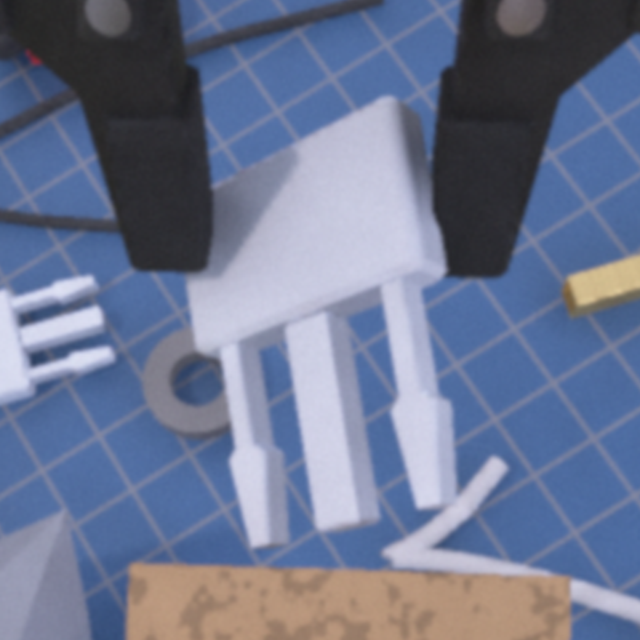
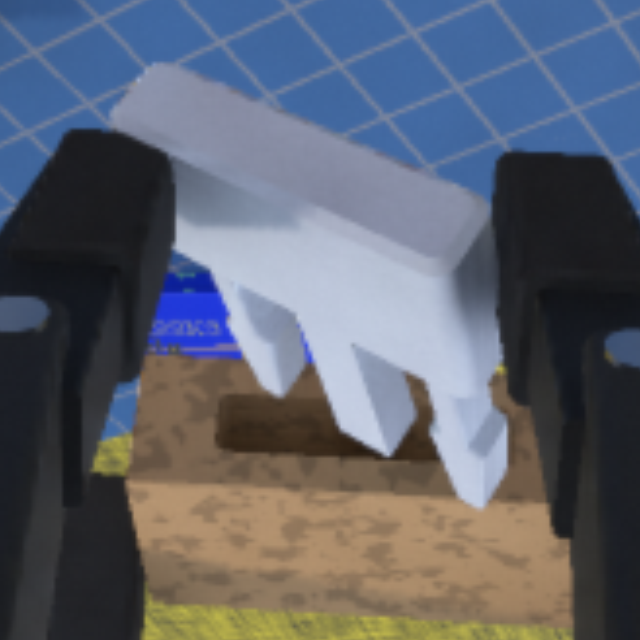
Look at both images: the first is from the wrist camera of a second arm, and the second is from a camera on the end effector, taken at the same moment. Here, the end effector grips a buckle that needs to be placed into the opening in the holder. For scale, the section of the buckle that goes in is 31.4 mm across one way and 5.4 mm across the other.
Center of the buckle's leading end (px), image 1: (349, 527)
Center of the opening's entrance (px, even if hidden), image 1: (337, 573)
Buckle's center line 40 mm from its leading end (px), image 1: (300, 224)
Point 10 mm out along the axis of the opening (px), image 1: (339, 496)
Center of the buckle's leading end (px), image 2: (379, 424)
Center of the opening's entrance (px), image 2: (365, 429)
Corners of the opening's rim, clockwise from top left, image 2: (219, 393), (513, 408), (516, 467), (213, 450)
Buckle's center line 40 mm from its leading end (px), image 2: (306, 211)
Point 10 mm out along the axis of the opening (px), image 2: (367, 385)
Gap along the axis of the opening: 6 mm
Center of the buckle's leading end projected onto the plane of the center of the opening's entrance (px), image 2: (377, 449)
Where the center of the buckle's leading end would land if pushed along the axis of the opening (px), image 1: (347, 572)
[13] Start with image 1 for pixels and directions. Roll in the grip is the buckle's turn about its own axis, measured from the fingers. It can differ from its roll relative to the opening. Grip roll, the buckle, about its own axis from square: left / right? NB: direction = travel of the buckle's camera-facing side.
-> Left
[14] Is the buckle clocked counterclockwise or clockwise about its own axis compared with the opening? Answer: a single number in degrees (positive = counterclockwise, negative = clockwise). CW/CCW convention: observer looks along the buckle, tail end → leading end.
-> -31
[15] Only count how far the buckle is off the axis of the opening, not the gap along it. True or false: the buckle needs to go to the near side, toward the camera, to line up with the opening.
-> False
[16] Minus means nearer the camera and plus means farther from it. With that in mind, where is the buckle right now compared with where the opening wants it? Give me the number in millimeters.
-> -2 mm
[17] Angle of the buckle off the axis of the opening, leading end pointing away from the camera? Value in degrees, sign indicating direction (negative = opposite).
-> 0
